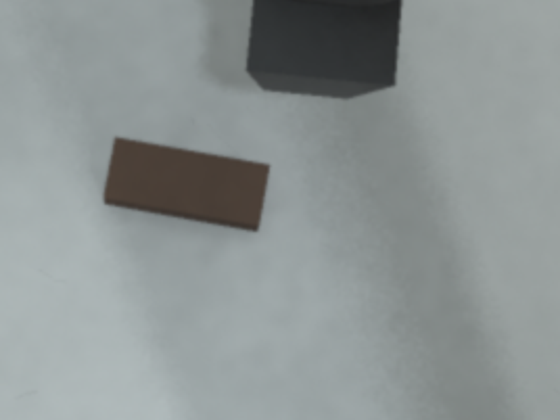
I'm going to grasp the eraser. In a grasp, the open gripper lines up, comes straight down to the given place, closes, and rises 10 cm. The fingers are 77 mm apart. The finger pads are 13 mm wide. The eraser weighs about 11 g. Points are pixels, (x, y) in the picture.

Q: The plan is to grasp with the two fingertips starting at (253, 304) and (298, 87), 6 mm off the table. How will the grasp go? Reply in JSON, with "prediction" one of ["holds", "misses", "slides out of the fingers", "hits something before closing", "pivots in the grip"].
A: {"prediction": "holds"}
